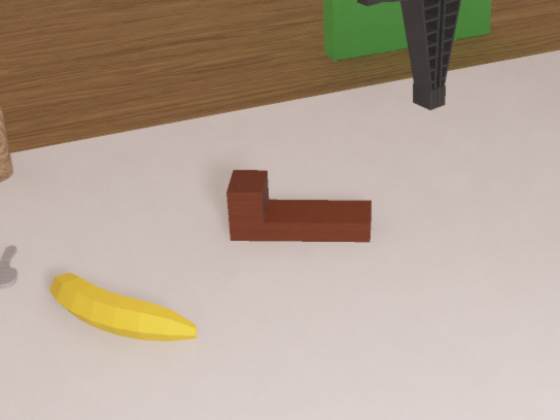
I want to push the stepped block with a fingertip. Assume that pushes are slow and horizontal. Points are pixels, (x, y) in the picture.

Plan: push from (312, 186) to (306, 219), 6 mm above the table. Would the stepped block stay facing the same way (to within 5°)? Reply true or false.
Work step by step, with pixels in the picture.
In the picture, it goes mostly down.
The center of mass is at (287, 213). Projected to the push's height, it's at (287, 222).
The push's line passes right of the center of mass.
Pushing down, right of the center of mass, turns it clockwise.
Answer: false
